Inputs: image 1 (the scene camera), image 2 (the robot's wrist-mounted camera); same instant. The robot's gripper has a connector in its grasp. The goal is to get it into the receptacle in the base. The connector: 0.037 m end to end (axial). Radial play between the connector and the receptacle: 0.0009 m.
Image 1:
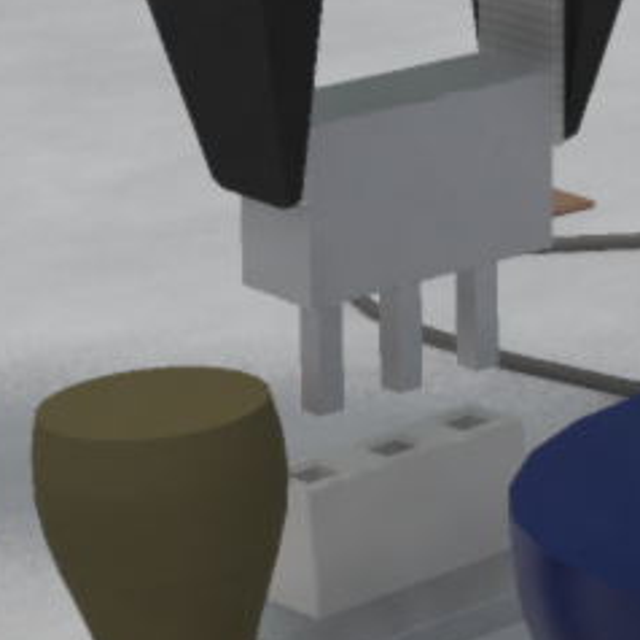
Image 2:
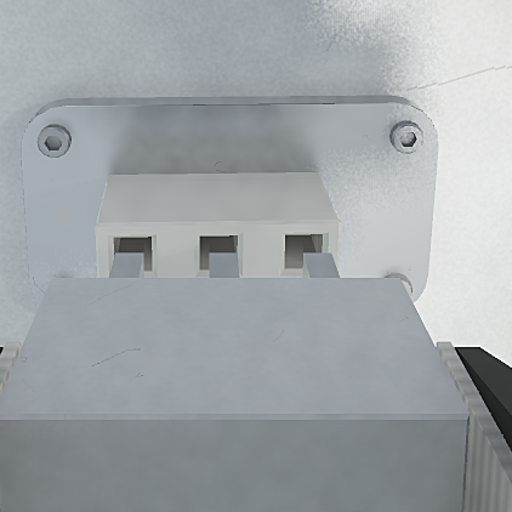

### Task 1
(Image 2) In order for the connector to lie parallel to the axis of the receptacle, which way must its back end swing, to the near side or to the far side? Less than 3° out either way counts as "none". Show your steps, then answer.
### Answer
Leading end at [223, 265]
30 mm back along its center line: [228, 428]
If it were straight, that would be at [239, 450]
The difference has a component of 21.3 px to the near side
At about 9.51 px/mm, that's 21.3 / 9.51 = 2.2 mm
Its back end leans asin(2.2 / 30) = 4° that way, so its leading end points to the far side
Final answer: Far side
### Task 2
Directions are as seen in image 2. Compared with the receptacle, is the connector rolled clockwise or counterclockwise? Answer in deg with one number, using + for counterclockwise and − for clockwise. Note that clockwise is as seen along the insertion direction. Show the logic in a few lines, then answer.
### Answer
Across its leading end, its midline runs from [115, 265] to [331, 265]
Matched to the receptacle, that would run from [115, 265] to [331, 265]
So it's rolled about 0°
Final answer: 0
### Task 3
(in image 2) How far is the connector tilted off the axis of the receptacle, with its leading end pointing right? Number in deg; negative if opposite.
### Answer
1
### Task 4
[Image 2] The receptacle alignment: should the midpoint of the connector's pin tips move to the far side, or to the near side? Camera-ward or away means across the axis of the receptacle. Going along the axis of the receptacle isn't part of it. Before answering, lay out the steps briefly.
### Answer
Image 2: leading end at [223, 265], receptacle at [218, 255]
Image 1: leading end at [401, 386], receptacle at [391, 444]
Let g be the gap along the axis, d the offset away from image 2's camera, and s the offset to the right in image 2
s ≈ 0.5 mm
In image 2 it looks 1.3 mm out along the axis: 0.51 g + 0.86 d = 1.3
In image 1 it looks 6.7 mm out along the axis: 0.95 g + 0.23 d - 0.21 s = 6.7
Solving: g = 7.9 mm, d = -3.2 mm
Final answer: Far side
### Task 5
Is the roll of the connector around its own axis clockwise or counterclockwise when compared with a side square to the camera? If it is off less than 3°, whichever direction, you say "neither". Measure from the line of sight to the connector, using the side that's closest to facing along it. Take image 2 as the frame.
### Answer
neither
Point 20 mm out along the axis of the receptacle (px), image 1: [377, 285]
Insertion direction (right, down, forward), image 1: [0.10, 0.97, 0.23]
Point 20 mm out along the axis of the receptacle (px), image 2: [226, 349]
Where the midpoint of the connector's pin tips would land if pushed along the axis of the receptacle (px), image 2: [220, 234]
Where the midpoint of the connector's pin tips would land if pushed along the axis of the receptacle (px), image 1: [407, 449]
